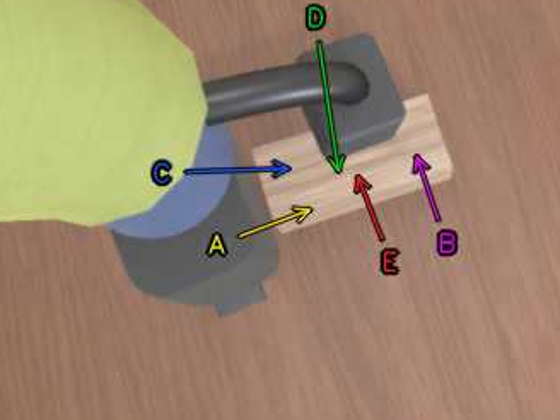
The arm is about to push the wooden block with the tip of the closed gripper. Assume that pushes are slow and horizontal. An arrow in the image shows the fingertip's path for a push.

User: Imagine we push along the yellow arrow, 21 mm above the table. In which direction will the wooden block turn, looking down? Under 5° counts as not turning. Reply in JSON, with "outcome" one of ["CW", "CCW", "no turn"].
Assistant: {"outcome": "CCW"}

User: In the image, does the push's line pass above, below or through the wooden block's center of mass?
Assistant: Below it

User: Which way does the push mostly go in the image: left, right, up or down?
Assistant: right

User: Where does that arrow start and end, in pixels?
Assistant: From [239, 236] to [309, 210]
